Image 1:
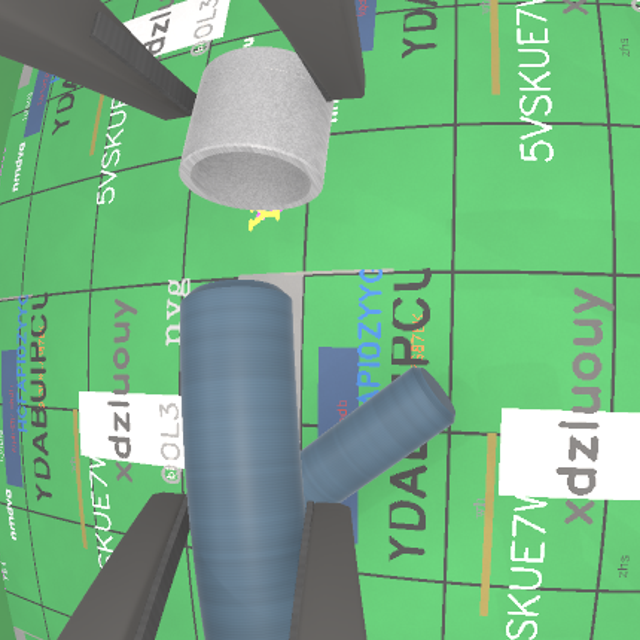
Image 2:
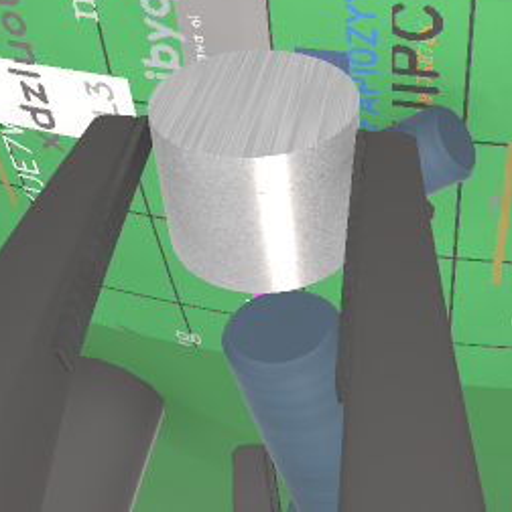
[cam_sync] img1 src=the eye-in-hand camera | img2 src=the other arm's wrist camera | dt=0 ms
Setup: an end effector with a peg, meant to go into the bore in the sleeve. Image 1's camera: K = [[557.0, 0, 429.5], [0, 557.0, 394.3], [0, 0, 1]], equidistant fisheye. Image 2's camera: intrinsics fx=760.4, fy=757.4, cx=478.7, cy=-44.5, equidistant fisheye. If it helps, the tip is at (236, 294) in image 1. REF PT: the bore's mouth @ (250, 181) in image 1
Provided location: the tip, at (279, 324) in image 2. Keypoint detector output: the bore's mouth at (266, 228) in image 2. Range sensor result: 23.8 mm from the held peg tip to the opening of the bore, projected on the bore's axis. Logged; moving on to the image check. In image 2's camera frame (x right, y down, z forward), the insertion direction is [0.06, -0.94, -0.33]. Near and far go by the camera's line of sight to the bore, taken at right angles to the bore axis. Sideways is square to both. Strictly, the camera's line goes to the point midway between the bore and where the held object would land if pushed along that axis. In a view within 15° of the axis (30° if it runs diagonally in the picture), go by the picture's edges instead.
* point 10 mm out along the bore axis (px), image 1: (243, 226)
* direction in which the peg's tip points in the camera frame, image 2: [-0.06, -0.94, -0.35]
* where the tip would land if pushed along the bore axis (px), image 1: (251, 184)
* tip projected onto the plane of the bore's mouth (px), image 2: (266, 223)
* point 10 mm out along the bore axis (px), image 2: (271, 273)
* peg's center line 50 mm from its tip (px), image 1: (251, 554)
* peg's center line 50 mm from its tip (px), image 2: (331, 469)
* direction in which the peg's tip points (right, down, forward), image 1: [-0.08, -0.99, 0.10]
